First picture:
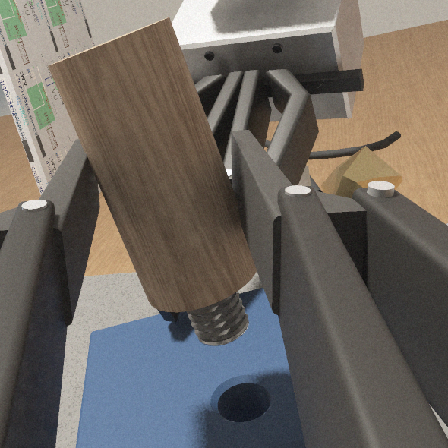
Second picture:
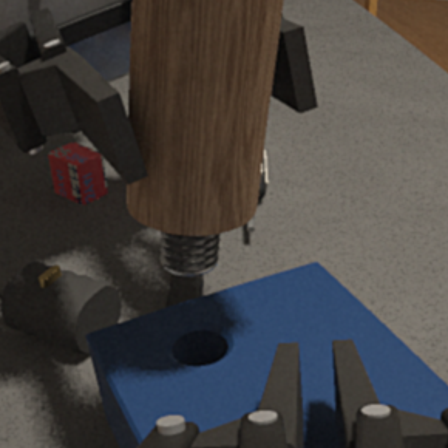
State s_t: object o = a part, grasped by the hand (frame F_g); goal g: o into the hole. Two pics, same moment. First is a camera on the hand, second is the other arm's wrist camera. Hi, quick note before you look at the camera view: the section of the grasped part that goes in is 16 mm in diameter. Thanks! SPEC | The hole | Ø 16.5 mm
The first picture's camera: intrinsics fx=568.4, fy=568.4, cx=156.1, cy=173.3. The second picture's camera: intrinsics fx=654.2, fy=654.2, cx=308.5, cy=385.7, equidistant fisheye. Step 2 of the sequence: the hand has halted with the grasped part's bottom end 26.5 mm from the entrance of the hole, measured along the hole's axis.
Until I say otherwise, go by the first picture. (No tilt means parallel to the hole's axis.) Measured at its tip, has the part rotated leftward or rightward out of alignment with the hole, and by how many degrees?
Rightward, 6°
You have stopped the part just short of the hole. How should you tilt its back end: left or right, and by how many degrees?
Right, 6°
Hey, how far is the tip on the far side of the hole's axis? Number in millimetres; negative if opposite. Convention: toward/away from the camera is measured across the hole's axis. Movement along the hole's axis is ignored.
-2.7
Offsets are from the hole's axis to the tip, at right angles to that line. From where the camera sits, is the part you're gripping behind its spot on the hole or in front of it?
In front
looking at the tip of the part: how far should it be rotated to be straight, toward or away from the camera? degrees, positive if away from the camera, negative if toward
+3°
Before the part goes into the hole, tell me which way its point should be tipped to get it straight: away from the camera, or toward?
Away
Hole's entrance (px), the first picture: (242, 397)
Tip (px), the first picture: (223, 330)
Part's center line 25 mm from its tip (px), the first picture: (193, 254)
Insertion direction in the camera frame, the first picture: [0.26, 0.92, 0.30]
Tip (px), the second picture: (189, 261)
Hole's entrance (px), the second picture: (199, 343)
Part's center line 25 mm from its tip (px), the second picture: (193, 176)
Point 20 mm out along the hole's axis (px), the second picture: (194, 286)
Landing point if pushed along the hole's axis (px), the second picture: (196, 337)
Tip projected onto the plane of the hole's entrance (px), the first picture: (243, 403)
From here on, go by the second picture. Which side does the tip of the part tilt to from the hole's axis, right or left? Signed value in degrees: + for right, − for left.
-6
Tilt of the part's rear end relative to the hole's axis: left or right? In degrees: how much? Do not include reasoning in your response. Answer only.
6 degrees right
